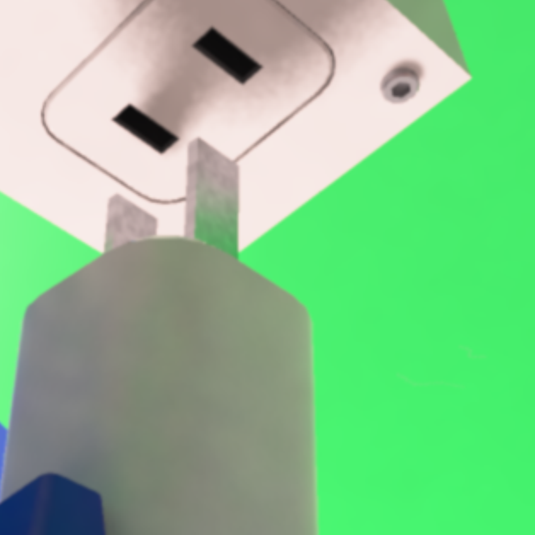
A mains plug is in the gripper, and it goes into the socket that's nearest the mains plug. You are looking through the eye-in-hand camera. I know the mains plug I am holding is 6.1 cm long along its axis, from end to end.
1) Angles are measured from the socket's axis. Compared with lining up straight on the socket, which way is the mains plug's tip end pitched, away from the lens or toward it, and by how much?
Toward the lens, 6.4°
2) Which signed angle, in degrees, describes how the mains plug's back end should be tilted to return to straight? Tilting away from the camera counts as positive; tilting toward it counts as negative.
-6.4°
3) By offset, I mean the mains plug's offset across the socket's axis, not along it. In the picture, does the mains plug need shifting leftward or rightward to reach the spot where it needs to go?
It needs shifting rightward.
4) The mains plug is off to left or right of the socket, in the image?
Left
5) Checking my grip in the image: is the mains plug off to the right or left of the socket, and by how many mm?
Left, 2.4 mm
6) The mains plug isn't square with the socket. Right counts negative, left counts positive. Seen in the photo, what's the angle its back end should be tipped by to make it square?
-6.4°
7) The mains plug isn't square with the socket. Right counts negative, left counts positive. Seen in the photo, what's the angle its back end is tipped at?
6.4°
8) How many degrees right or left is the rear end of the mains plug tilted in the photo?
6.4° left.
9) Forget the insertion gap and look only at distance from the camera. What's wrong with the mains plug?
Too far from the camera.
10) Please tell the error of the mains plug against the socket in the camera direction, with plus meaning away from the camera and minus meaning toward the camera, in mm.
+6.2 mm
